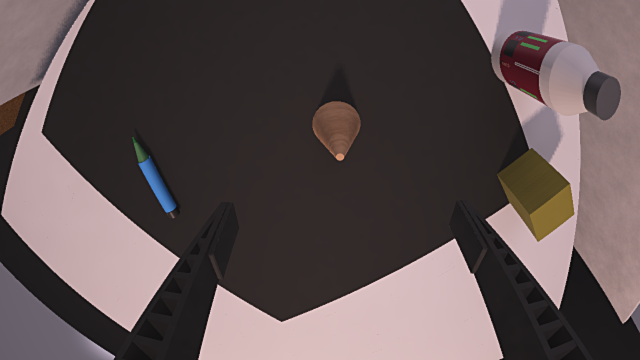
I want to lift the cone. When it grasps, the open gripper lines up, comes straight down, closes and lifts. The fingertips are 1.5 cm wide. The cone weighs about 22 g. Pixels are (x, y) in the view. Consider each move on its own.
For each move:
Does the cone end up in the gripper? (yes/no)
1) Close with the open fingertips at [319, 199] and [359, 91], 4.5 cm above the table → yes
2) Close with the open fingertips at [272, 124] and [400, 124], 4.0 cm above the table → no
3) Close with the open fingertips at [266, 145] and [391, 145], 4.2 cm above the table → yes
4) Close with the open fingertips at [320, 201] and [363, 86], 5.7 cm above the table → yes
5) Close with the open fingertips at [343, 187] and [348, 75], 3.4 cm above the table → yes
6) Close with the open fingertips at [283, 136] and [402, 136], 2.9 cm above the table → yes
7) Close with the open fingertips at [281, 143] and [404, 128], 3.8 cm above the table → yes
